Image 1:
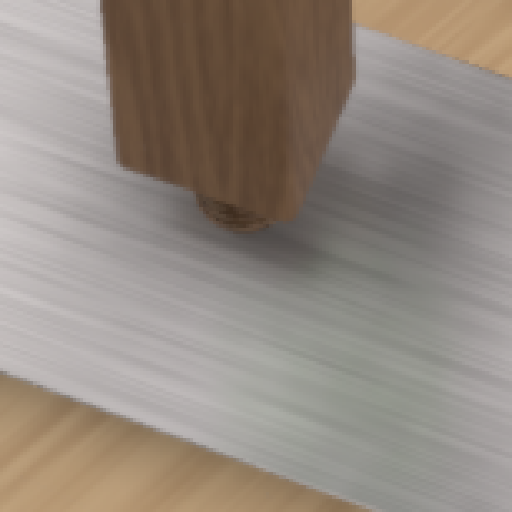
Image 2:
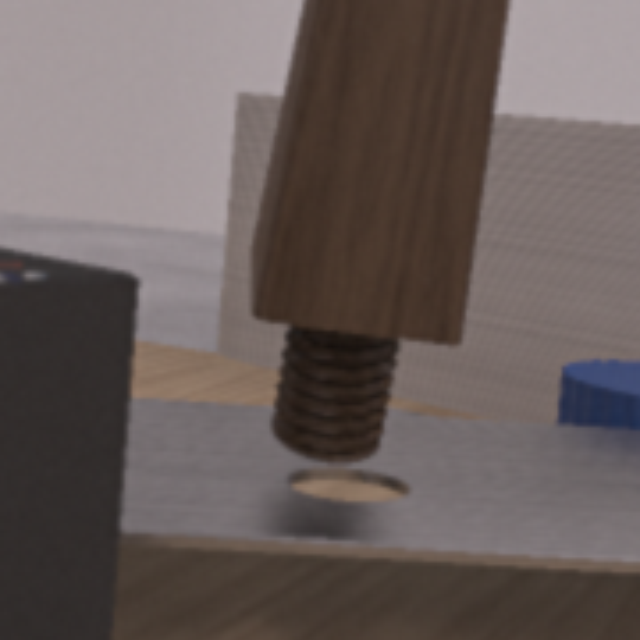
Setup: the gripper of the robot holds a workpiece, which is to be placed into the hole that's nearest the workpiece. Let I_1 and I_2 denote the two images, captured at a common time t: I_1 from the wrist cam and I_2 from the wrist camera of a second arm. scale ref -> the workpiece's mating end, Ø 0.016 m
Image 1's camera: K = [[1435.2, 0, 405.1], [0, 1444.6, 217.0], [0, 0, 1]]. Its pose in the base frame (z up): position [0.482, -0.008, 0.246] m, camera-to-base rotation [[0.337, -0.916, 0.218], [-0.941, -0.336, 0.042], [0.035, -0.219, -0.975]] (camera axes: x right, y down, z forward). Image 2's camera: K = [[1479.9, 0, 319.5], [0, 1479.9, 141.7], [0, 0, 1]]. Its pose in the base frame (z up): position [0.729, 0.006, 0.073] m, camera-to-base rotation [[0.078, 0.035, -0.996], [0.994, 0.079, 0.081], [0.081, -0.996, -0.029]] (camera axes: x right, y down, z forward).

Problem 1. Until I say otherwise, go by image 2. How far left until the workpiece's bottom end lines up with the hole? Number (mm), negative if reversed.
-3.6
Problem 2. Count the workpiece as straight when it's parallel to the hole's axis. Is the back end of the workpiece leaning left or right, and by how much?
Right, 5.1°
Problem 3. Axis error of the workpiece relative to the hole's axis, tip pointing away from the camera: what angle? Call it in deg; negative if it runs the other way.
14.2
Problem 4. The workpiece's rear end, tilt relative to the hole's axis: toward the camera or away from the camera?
toward
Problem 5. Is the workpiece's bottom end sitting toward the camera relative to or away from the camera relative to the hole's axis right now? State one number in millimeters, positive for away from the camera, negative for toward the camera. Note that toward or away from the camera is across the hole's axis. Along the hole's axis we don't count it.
7.3
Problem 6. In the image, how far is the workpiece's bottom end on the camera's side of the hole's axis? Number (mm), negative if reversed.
-7.3
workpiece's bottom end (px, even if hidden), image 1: (244, 189)
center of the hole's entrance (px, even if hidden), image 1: (247, 146)
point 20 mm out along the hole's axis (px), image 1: (237, 110)
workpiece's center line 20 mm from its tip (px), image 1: (239, 122)
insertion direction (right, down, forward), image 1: [-0.03, 0.22, 0.98]
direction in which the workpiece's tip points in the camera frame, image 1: [-0.06, 0.46, 0.88]
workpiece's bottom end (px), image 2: (325, 437)
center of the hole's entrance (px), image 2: (347, 483)
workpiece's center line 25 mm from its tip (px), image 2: (355, 270)
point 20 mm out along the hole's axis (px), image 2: (360, 335)
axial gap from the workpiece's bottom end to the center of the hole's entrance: 4.3 mm
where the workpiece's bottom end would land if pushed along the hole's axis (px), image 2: (322, 468)
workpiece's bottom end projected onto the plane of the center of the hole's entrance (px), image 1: (246, 196)
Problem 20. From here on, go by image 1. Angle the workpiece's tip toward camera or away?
away
